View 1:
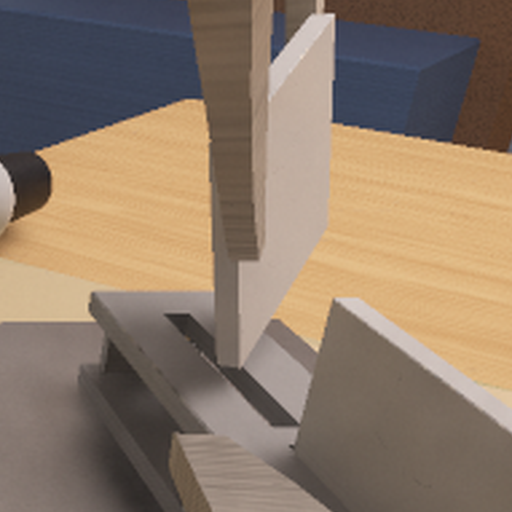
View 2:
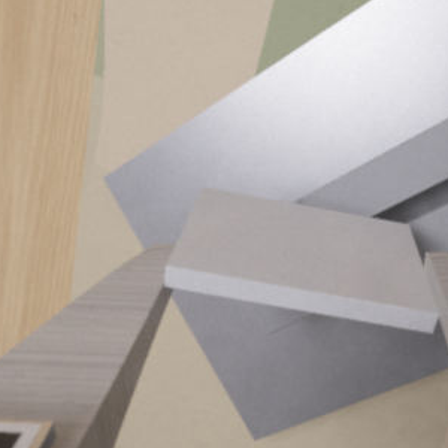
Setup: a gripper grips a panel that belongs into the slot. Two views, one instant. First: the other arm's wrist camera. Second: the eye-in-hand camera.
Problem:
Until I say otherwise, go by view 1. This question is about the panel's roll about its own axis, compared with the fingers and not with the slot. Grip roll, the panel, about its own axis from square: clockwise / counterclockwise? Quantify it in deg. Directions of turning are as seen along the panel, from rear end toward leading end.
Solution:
9° clockwise

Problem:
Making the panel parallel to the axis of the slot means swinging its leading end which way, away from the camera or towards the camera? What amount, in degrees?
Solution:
15° towards

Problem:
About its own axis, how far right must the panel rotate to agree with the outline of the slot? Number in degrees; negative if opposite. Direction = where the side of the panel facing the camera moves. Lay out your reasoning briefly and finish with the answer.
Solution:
Across its leading end, its midline runs from (264, 290) to (287, 293)
Matched to the slot, that would run from (264, 295) to (286, 289)
So it's rolled about 42° left
=> 42

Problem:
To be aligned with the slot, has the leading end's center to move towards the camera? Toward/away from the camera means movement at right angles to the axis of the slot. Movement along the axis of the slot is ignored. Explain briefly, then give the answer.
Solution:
View 1: leading end at (275, 292), slot at (226, 364)
View 2: leading end at (305, 213), slot at (368, 230)
Let g be the gap along the axis, d the offset away from view 1's camera, and s the offset to the right in view 1
s ≈ 5.6 mm
In view 1 it looks 14.2 mm out along the axis: 0.93 g + 0.38 d - 0.01 s = 14.2
In view 2 it looks -13.4 mm across the axis (right is positive): -0.78 d - 0.63 s = -13.4
Solving: g = 10.2 mm, d = 12.7 mm
=> Yes

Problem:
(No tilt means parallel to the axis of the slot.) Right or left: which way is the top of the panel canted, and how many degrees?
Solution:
Left, 11 degrees

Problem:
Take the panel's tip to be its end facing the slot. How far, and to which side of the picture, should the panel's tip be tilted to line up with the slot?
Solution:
11° to the left

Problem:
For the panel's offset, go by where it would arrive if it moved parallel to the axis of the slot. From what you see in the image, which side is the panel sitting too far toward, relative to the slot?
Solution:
The right

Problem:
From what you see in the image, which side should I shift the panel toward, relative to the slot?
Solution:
The left
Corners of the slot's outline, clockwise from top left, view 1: (162, 313), (189, 313), (303, 427), (271, 428)
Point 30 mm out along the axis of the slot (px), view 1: (262, 195)
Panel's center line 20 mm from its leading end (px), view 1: (275, 190)
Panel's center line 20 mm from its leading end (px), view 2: (304, 250)
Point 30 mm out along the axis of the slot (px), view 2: (340, 262)
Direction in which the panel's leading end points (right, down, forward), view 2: [0.03, -0.47, 0.88]
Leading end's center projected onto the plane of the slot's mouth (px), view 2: (316, 205)
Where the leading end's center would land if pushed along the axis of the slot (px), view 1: (263, 344)
